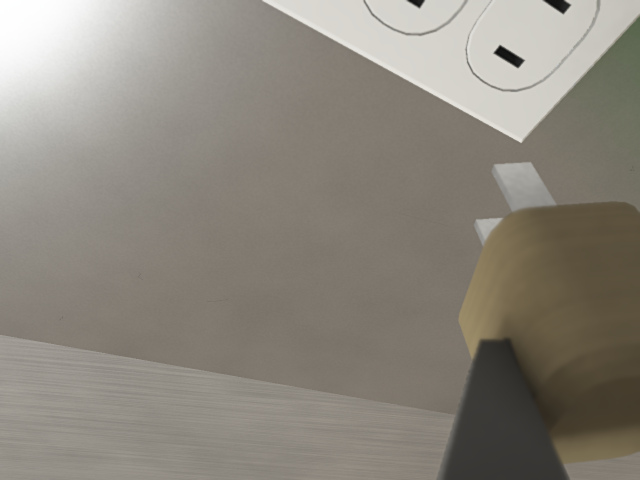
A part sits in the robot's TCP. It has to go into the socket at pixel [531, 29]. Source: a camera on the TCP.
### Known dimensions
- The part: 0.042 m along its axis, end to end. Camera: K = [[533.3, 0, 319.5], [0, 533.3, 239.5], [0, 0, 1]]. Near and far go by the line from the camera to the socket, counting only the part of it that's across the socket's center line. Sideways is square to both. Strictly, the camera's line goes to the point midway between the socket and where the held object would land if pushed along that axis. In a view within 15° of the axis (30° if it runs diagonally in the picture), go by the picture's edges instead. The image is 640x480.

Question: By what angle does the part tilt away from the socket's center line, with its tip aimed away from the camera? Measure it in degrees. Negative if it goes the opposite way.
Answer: -7.7
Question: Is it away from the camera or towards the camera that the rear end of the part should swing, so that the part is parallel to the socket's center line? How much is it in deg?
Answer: 7.7 degrees towards
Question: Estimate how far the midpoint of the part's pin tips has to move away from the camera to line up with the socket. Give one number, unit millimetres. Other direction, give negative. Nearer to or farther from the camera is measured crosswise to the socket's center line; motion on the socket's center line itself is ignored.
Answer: -6.1
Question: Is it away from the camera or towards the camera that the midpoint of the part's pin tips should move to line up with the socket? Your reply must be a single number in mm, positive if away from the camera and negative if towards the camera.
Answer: -6.1
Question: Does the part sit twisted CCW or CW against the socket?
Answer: It sits twisted 27.9° CCW.
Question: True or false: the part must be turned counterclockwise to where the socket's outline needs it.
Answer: False
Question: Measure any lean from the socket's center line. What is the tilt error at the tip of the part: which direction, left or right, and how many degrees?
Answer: Left, 2.7°
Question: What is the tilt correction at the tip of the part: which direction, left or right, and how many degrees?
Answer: Right, 2.7°
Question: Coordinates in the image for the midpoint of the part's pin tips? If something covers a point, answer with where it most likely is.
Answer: x=500, y=194
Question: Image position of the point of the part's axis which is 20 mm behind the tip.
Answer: x=546, y=283
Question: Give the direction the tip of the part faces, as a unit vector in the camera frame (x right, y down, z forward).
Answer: [-0.11, -0.73, 0.68]
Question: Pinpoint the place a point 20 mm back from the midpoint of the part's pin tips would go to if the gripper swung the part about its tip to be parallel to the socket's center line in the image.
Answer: x=533, y=277
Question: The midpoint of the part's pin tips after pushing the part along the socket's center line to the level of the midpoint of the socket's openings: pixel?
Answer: x=462, y=101
